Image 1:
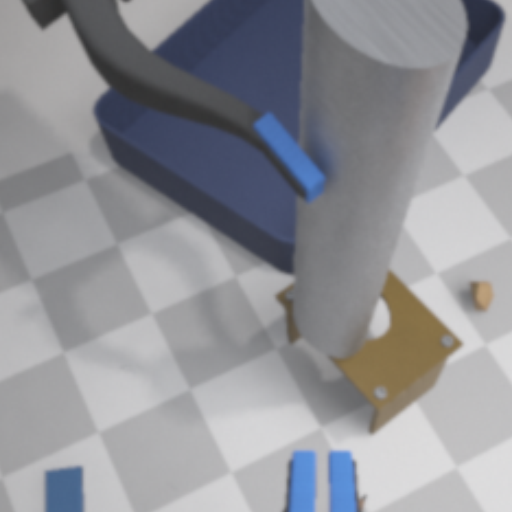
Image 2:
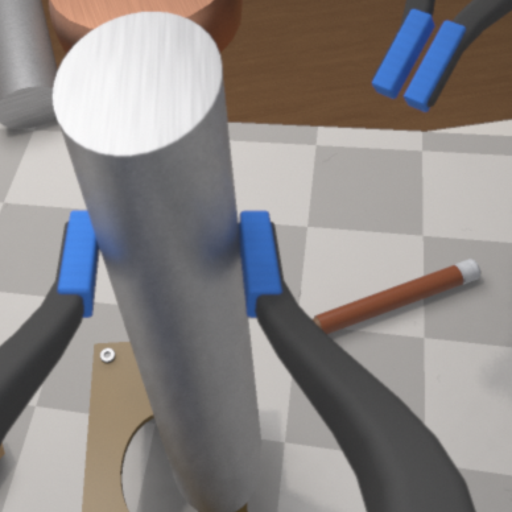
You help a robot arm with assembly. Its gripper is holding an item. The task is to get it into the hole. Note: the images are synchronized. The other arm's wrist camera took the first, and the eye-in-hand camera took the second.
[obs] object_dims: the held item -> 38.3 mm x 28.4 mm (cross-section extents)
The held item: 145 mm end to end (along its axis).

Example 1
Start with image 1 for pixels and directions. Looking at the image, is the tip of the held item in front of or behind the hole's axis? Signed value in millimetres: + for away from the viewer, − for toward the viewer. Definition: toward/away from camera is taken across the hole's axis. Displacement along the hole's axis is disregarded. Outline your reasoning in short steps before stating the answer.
Image 1: lower end at (329, 321), hole at (354, 305)
Image 2: lower end at (216, 452), hole at (164, 469)
Let g be the gap along the axis, d the offset away from image 1's camera, and s the offset to the right in image 1
s ≈ -10.9 mm
In image 1 it looks -7.9 mm out along the axis: 0.52 g + 0.85 d + 0.03 s = -7.9
In image 2 it looks 16.5 mm across the axis (right is positive): -0.93 d - 0.37 s = 16.5
Solving: g = 7.3 mm, d = -13.4 mm
Final answer: -13.4
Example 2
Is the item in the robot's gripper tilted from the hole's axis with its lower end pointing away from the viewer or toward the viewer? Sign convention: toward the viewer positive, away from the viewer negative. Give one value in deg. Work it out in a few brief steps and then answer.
If it were straight, the item would be seen about 30° from end-on
It's seen about 27° from end-on
Its rear end leans 30 - 27 = 3° toward the viewer, so its lower end points away from the viewer
Final answer: -3
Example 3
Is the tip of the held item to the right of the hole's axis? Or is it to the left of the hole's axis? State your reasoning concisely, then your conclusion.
Lower end at (329, 321), hole at (354, 305)
Gap along the axis ≈ 7.6 mm
Pushed straight in, it lands at (328, 329)
Its miss has a component of 23.6 px to the left
Scale that way ≈ 2.17 px/mm
Offset = 23.6 / 2.17 = 10.9 mm
Final answer: left
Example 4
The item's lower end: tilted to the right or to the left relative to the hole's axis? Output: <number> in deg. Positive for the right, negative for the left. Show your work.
Lower end at (329, 321)
50 mm back along its center line: (340, 258)
If it were straight, that would be at (332, 250)
The difference has a component of 8.1 px to the right
At about 2.76 px/mm, that's 8.1 / 2.76 = 2.9 mm
Its rear end leans asin(2.9 / 50) = 3° that way, so its lower end points to the left
Final answer: -3
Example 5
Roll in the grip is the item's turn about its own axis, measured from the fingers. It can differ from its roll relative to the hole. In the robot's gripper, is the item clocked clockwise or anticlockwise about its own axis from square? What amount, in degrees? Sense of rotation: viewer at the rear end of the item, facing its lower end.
clockwise, 1 degree
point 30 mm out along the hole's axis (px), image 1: (359, 267)
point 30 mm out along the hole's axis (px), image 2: (149, 434)
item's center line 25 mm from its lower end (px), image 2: (208, 414)
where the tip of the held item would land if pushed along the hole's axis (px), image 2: (218, 461)
